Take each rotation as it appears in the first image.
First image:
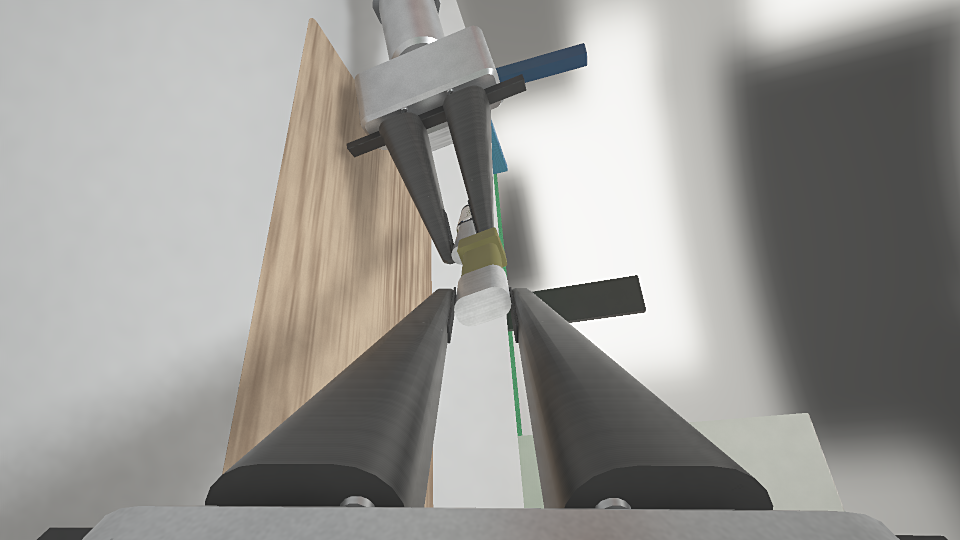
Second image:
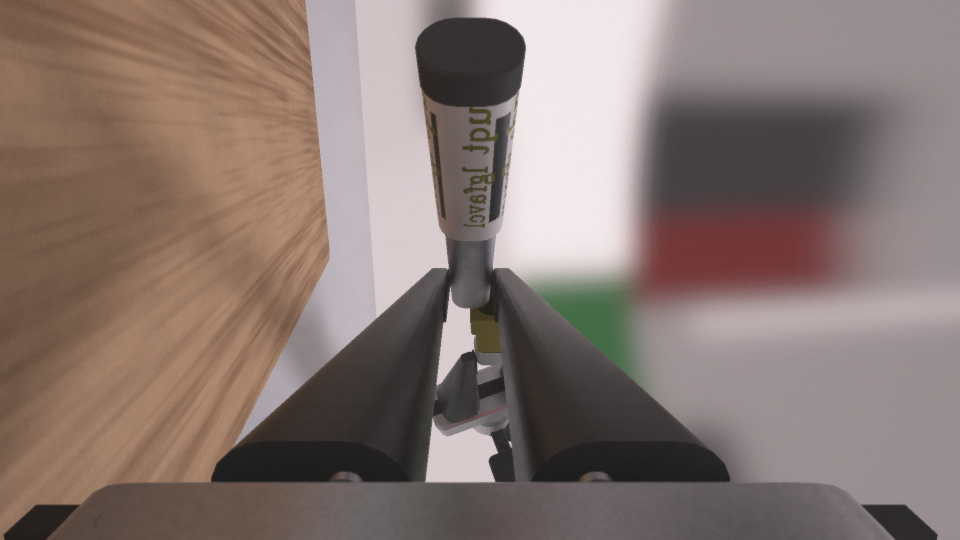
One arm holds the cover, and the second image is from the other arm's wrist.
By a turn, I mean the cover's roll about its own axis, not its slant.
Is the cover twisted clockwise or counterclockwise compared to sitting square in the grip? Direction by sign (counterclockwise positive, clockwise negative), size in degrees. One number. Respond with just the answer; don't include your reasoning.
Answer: 20
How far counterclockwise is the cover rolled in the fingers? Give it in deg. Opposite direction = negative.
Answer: 20
